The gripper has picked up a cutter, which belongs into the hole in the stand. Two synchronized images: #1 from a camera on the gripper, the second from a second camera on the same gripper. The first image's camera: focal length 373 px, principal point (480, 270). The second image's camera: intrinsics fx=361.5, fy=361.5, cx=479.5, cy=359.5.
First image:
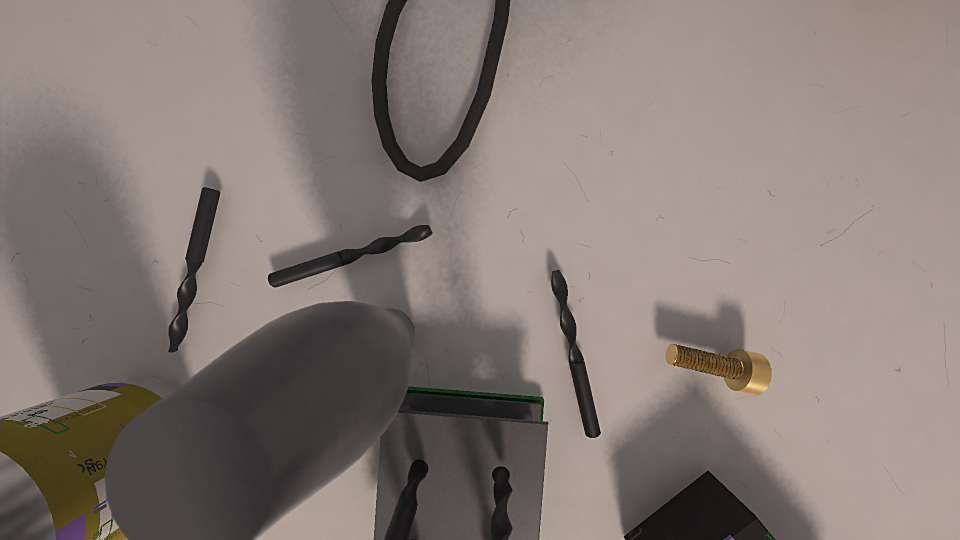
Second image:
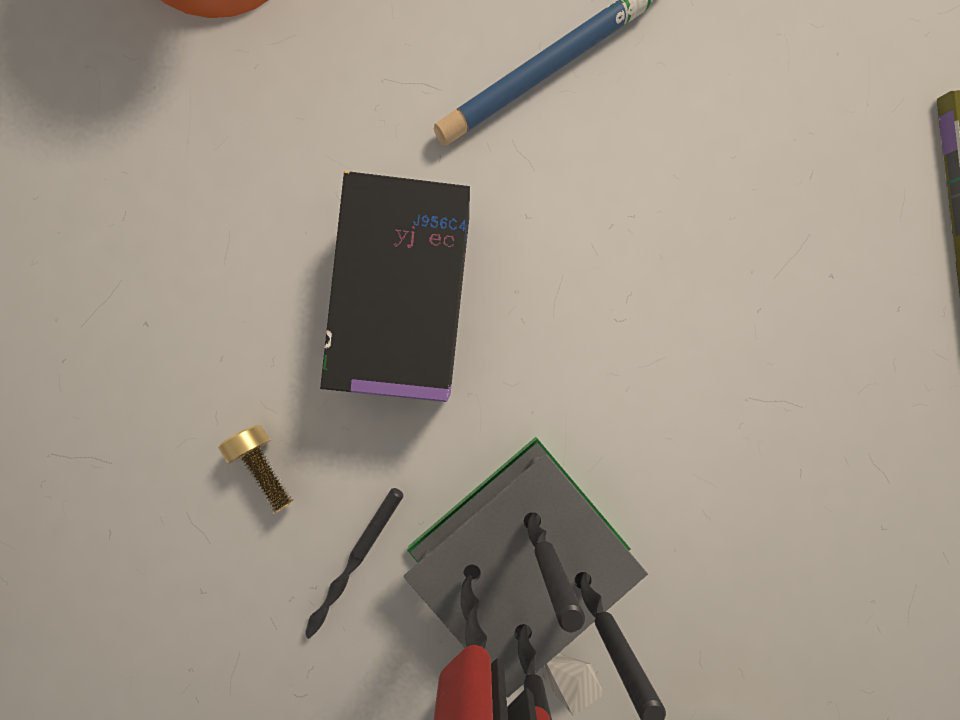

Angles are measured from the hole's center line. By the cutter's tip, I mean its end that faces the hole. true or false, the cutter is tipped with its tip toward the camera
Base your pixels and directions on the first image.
true

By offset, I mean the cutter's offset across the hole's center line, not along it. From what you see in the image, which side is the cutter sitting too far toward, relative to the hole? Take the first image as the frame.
The right

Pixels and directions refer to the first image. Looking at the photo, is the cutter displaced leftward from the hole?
No

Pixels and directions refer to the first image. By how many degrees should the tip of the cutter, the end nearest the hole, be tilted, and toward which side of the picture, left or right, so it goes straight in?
4° to the left

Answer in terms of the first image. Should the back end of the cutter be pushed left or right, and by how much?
Right, 4°

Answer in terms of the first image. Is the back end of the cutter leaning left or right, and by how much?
Left, 4°

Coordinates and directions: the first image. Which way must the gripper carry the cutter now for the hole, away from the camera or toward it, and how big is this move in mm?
Away from the camera, 2 mm.

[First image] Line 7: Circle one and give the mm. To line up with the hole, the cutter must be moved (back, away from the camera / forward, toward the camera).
Back, away from the camera, 2 mm

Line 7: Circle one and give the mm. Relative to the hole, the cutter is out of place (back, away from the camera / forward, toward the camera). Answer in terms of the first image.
Forward, toward the camera, 2 mm
